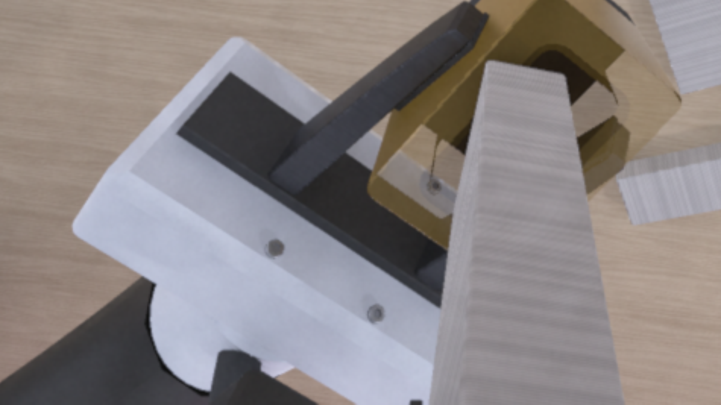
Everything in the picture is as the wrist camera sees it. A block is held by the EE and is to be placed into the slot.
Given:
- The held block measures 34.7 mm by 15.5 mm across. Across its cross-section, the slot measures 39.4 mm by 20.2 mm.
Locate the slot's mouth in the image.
[523, 147]
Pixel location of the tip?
[507, 143]
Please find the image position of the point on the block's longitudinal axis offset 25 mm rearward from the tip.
[507, 221]
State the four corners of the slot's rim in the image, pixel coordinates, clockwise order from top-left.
[551, 47], [626, 108], [498, 240], [422, 186]
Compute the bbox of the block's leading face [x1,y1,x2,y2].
[458, 62, 560, 218]
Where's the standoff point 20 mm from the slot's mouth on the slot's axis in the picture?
[529, 204]
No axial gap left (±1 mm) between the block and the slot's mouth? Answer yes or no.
yes
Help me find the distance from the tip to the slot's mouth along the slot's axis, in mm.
0.8 mm
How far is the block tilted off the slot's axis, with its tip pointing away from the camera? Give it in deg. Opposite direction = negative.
-1
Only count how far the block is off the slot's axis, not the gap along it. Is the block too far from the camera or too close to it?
Too close to the camera, by 1.6 mm.
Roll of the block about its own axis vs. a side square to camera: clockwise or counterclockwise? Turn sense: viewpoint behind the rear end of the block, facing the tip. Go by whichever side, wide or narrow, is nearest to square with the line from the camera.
clockwise
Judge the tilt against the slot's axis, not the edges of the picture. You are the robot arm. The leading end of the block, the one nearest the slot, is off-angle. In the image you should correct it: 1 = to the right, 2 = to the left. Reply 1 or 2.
2
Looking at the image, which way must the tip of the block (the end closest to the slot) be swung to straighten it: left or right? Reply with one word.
left
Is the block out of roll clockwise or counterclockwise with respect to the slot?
counterclockwise
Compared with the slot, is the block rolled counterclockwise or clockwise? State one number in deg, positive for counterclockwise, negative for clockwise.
29
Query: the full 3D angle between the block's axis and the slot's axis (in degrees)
2°
